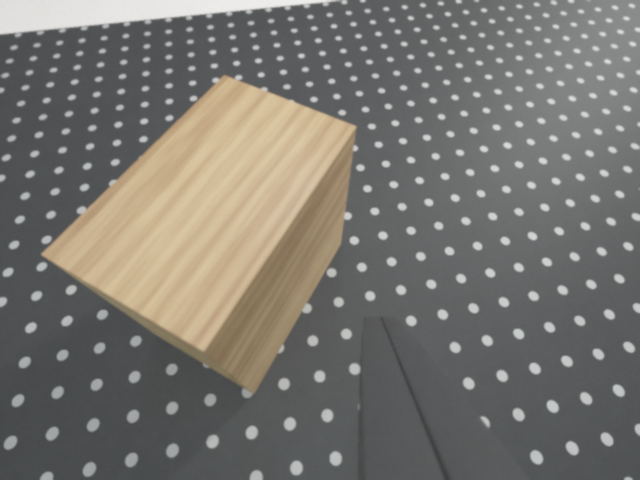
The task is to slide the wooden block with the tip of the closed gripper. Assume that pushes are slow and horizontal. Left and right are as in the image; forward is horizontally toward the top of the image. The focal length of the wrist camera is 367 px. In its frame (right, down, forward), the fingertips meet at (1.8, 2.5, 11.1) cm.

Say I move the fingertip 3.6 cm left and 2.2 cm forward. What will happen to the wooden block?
It slides along with almost no turn.

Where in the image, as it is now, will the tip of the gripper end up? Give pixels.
(265, 255)

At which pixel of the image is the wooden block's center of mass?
(240, 247)
